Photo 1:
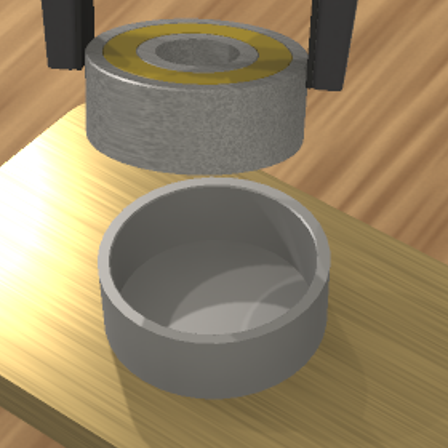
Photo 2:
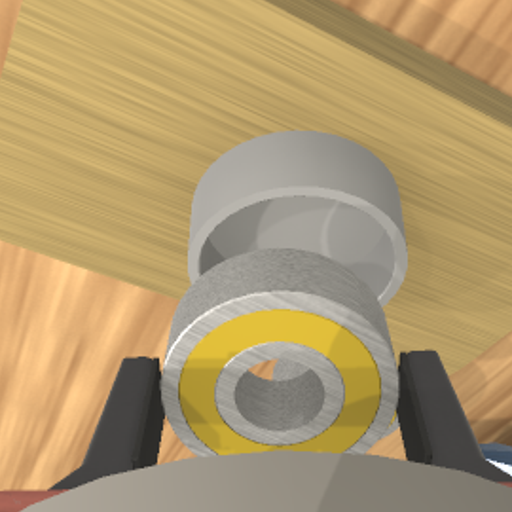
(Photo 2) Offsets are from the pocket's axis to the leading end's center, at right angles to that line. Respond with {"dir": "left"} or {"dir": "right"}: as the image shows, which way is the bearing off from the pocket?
{"dir": "left"}
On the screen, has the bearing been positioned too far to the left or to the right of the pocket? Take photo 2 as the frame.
It has been positioned too far to the left.
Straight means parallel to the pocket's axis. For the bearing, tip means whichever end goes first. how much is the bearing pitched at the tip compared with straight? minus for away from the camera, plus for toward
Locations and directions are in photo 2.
-20°
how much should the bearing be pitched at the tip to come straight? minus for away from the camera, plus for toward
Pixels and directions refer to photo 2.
+20°
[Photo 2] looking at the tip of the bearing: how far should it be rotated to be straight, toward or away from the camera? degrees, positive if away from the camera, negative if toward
-20°
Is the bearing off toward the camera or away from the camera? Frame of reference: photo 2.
toward the camera
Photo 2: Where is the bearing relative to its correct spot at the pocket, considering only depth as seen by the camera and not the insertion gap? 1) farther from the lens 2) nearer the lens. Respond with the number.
2
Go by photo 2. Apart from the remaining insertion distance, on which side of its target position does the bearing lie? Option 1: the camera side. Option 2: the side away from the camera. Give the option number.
1
